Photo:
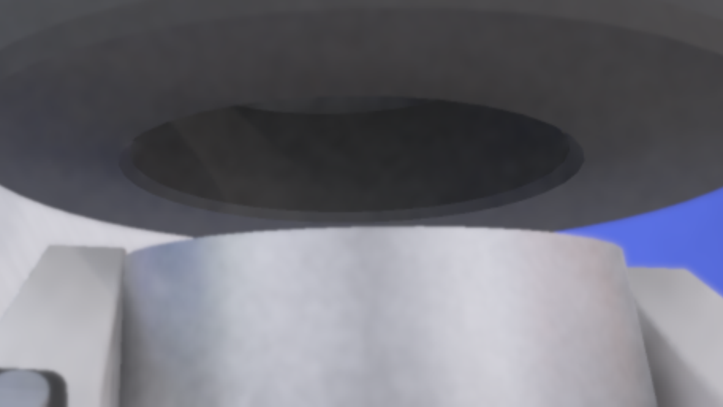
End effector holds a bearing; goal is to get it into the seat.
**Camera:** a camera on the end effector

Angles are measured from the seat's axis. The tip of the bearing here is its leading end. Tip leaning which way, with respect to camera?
Toward the camera.

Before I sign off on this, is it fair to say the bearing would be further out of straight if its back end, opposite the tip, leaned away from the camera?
Yes

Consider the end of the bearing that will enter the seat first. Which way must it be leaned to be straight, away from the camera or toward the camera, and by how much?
Away from the camera, 4°

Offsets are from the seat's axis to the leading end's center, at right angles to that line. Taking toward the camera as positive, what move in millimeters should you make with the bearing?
-5.3 mm

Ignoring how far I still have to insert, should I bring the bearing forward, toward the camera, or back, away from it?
I should bring it back.

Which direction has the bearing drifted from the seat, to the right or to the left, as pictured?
It has drifted to the right.
